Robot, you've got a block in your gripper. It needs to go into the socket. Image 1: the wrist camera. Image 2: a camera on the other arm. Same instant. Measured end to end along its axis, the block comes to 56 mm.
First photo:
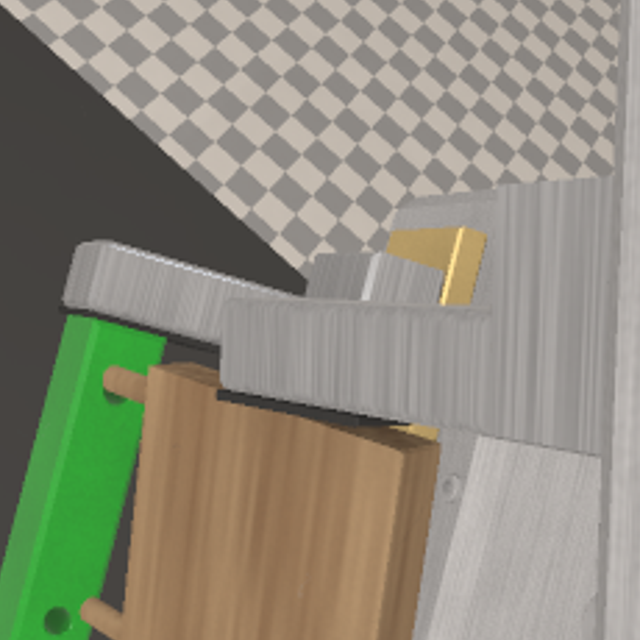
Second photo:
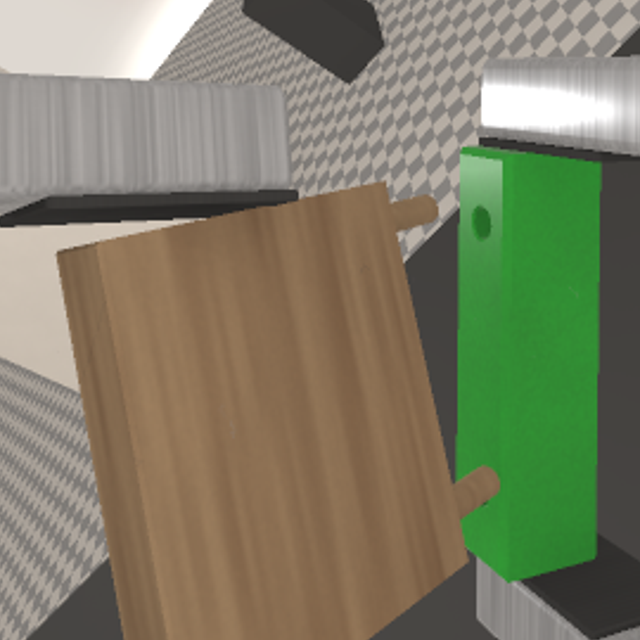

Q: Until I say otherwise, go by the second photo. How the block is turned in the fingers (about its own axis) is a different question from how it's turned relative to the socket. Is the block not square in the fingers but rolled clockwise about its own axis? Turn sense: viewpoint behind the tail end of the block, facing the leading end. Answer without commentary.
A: No
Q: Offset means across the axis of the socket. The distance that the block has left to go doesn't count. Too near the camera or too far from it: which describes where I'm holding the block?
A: Too near the camera.
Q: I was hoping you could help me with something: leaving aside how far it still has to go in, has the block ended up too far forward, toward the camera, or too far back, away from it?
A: forward
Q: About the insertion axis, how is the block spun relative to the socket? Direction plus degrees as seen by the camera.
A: CCW 14°
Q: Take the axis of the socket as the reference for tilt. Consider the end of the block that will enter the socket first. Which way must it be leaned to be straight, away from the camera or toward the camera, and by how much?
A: Toward the camera, 21°
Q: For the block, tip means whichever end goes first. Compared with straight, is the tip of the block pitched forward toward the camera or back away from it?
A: The tip is pitched back away from the camera.
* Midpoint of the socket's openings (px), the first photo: (88, 506)
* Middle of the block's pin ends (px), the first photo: (98, 494)
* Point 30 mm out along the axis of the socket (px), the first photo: (153, 553)
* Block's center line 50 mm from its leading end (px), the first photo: (354, 623)
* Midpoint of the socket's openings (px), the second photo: (479, 356)
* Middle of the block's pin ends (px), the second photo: (459, 341)
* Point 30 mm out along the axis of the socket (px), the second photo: (279, 386)
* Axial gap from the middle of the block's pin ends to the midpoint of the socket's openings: 3 mm
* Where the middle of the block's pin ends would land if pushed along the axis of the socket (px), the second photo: (479, 338)
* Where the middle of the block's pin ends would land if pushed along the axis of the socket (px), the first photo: (92, 490)
